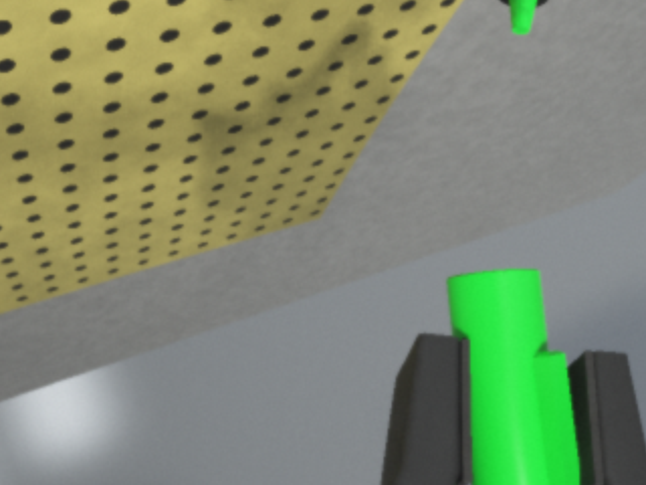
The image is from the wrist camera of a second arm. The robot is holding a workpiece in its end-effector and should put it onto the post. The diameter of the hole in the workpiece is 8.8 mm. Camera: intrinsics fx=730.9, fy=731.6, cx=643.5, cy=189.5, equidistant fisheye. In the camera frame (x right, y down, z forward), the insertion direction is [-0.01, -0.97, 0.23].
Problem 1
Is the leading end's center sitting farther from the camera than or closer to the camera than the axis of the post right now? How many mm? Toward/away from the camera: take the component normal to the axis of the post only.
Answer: Farther, 5.0 mm

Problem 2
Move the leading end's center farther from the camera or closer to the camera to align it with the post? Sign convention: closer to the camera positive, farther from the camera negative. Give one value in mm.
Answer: +5.0

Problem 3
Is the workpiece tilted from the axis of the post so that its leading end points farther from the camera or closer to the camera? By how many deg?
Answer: Closer, 2.2°

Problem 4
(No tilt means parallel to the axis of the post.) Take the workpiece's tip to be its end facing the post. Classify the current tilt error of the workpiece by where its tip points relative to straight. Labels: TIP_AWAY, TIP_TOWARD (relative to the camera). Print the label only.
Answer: TIP_TOWARD

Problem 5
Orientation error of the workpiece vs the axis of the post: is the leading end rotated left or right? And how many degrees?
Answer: Left, 7.2°
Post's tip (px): (520, 30)
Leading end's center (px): (492, 273)
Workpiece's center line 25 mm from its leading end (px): (515, 462)
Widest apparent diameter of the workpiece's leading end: 94 px
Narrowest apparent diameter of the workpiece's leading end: 7 px
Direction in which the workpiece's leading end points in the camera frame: [-0.12, -0.98, 0.17]

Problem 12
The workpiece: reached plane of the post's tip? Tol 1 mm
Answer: No
